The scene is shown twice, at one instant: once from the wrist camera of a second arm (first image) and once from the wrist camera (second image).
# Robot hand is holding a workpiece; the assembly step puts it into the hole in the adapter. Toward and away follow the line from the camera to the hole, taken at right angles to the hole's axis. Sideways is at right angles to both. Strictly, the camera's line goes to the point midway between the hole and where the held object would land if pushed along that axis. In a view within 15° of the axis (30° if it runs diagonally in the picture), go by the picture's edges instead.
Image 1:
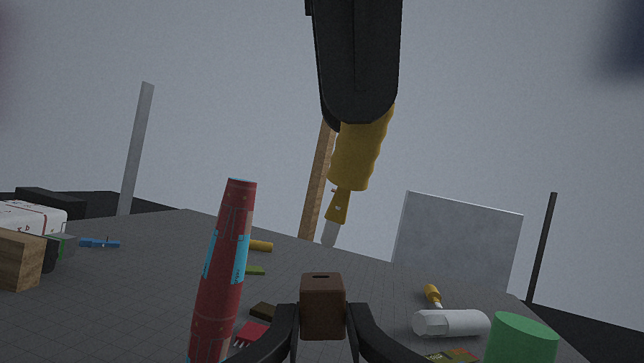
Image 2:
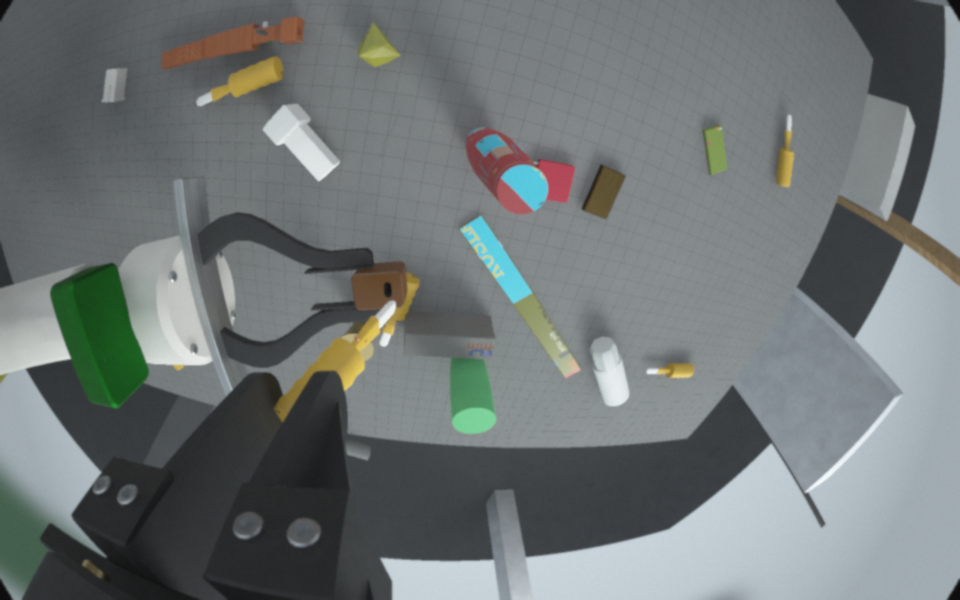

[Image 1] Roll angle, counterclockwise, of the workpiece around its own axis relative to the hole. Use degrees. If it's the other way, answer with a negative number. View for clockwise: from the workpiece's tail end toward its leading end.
-14
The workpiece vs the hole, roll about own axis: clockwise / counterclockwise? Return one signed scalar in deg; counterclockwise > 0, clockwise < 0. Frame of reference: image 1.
-14
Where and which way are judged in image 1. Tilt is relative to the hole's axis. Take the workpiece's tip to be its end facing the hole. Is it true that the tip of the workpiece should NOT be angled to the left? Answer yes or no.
yes
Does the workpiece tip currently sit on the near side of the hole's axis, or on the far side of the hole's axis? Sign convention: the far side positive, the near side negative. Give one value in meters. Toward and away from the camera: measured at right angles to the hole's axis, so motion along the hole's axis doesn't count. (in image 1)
0.0034
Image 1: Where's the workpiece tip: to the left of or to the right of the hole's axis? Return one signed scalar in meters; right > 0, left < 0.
0.0021
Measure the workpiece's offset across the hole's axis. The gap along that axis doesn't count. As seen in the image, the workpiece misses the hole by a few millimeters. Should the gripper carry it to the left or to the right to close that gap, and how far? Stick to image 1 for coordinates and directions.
To the left, 2.1 mm
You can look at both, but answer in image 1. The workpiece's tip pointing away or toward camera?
away
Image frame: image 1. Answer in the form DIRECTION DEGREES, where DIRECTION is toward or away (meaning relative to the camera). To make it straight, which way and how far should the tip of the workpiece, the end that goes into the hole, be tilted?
toward 27
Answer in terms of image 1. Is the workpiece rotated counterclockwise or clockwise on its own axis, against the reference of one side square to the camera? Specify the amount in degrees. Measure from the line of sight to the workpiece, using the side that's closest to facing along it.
Hard to tell from this view: probably between 13° clockwise and 18° counterclockwise. A closer look or another angle would help.
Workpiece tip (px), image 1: (326, 246)
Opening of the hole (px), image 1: (320, 276)
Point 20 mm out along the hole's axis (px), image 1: (320, 221)
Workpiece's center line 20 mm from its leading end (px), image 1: (340, 201)
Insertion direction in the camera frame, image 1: [0.00, 1.00, 0.02]
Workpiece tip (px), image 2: (393, 304)
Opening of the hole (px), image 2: (387, 290)
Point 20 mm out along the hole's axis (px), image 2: (379, 309)
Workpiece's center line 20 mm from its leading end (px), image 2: (362, 338)
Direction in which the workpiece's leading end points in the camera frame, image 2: [0.33, -0.55, 0.77]
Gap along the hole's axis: 0.0103 m
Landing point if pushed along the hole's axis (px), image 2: (396, 294)
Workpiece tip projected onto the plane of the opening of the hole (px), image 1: (326, 273)
